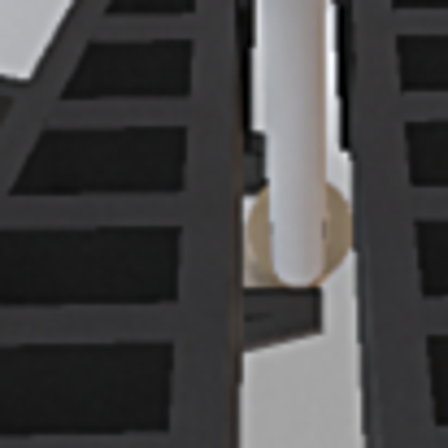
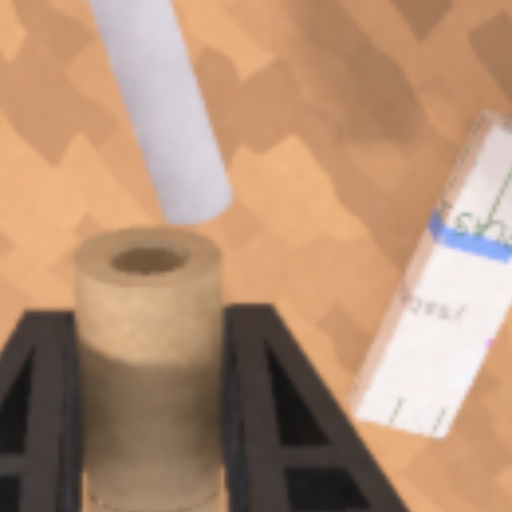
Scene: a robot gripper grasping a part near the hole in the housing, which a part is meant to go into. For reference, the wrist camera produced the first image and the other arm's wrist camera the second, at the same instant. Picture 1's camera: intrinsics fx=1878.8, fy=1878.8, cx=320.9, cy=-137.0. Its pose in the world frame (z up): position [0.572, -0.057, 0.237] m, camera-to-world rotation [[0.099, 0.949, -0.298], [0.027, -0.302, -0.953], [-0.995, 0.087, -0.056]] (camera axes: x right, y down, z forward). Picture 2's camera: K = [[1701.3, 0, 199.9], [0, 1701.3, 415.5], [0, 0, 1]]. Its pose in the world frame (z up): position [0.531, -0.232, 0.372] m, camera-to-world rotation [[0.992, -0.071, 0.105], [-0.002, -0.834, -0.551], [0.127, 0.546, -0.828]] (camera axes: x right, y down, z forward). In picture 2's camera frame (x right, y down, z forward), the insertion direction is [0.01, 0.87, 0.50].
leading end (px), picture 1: [298, 260]
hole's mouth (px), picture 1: [301, 227]
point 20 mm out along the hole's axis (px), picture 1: [314, 207]
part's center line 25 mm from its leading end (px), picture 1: [297, 178]
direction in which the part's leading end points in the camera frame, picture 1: [0.00, 0.56, 0.83]
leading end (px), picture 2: [198, 205]
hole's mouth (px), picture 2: [147, 256]
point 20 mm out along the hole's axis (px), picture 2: [141, 49]
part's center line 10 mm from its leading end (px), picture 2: [166, 110]
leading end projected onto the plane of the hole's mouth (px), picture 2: [198, 258]
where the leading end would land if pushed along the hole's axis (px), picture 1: [295, 265]
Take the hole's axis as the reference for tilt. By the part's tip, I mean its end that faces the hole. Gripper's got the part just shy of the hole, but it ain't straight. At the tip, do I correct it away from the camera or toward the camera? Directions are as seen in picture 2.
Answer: Toward
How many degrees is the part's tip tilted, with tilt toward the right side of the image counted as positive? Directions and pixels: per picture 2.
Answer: 16°
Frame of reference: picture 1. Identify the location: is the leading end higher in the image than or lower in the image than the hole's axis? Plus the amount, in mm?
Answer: 4.8 mm lower
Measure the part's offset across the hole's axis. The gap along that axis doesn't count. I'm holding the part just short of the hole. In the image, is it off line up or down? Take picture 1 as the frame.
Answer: down
